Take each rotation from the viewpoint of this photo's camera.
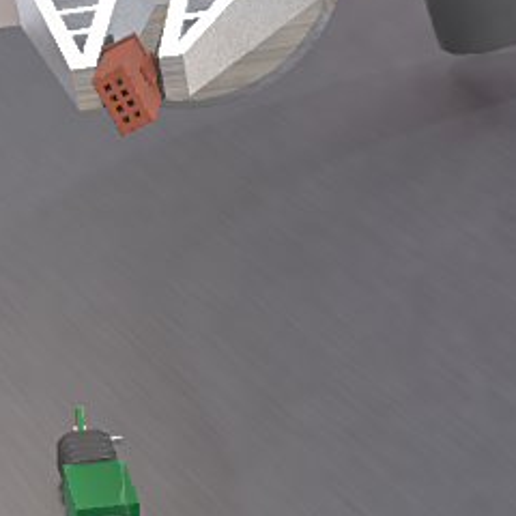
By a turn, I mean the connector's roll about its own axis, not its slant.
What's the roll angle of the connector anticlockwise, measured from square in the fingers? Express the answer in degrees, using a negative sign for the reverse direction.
19
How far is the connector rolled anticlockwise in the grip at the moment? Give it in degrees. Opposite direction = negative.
19
